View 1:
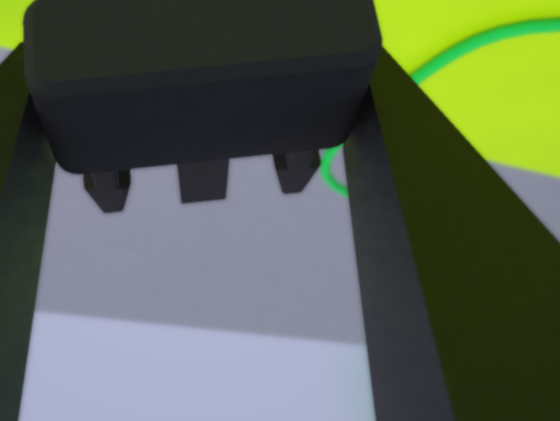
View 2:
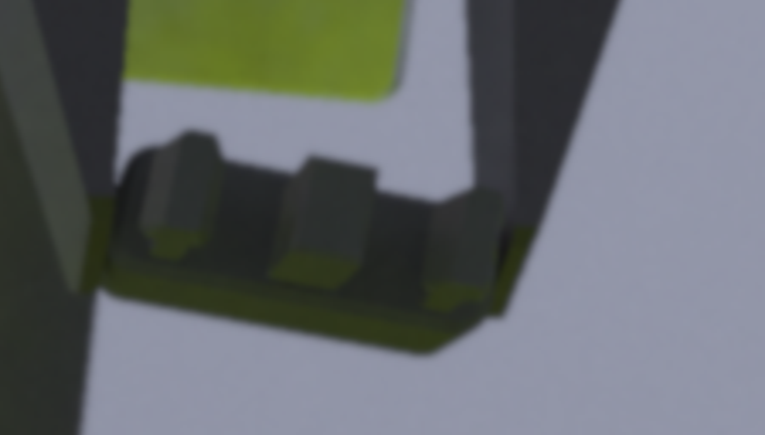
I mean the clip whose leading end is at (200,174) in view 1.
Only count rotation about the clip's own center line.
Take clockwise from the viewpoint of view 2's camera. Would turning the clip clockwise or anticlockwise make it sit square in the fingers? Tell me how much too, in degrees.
anticlockwise, 7°
